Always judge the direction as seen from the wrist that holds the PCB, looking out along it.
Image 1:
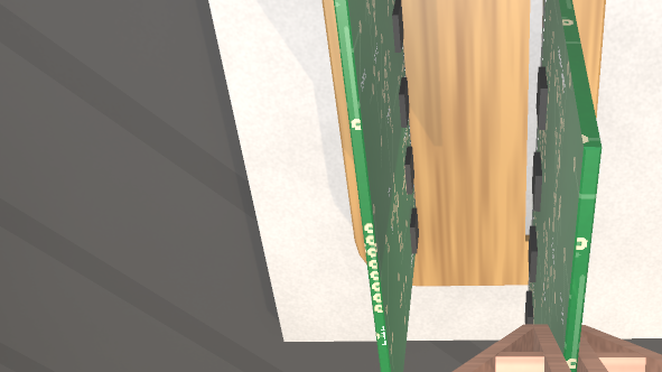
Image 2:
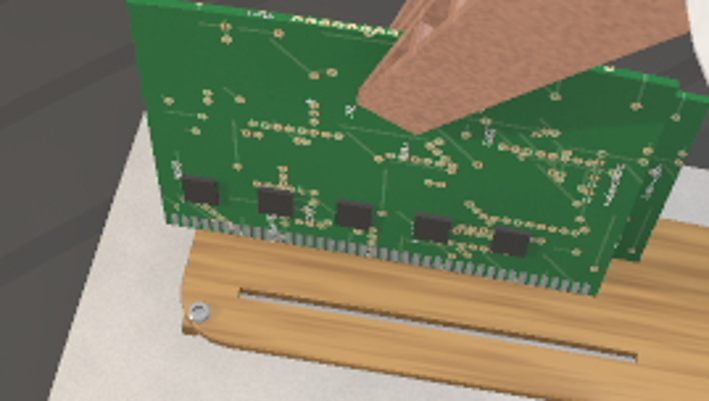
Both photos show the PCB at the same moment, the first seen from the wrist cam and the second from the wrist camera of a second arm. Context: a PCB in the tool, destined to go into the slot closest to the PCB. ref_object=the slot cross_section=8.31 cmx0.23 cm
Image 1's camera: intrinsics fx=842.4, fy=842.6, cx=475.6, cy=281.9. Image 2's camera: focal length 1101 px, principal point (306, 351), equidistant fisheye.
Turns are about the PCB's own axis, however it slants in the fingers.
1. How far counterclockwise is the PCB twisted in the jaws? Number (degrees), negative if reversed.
0

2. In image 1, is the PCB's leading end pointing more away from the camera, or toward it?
away

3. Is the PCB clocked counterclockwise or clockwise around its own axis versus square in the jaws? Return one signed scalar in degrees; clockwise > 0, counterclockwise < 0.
0
